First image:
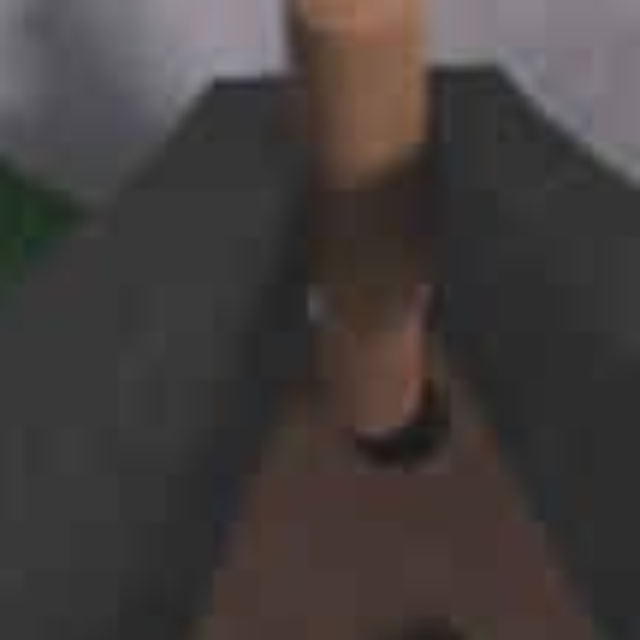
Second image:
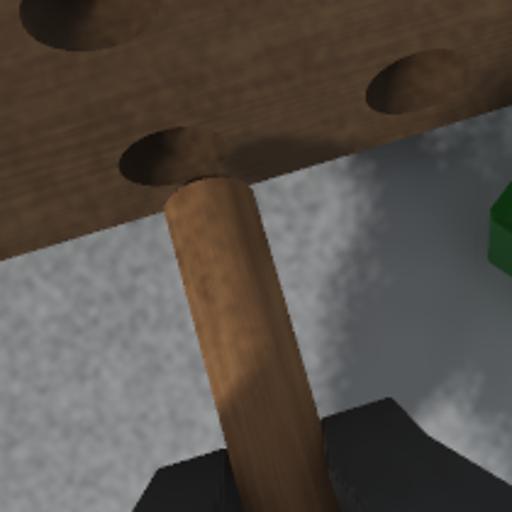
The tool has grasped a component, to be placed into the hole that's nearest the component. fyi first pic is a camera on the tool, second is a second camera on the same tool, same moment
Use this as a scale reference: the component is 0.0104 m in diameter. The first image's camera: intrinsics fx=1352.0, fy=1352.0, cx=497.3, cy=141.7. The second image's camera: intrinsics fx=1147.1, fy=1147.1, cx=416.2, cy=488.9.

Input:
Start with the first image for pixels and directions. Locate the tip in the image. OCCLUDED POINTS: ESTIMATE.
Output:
(374, 398)

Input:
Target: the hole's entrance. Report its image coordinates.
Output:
(397, 420)

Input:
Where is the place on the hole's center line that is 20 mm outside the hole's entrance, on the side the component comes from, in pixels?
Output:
(394, 329)

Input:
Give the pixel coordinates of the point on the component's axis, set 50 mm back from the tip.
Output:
(361, 153)

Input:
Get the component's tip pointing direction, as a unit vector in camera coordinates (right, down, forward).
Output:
[-0.05, 0.57, 0.82]

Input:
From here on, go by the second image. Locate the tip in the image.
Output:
(206, 192)

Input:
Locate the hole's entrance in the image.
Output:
(173, 157)

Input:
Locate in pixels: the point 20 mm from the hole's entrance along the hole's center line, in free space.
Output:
(219, 316)

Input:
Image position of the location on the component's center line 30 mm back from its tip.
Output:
(272, 431)

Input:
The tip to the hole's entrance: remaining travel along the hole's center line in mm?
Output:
5.3 mm

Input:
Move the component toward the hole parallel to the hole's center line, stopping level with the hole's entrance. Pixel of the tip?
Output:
(194, 151)

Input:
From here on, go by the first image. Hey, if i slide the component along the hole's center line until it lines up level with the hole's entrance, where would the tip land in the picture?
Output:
(376, 420)

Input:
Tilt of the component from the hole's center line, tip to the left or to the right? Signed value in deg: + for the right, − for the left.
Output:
0
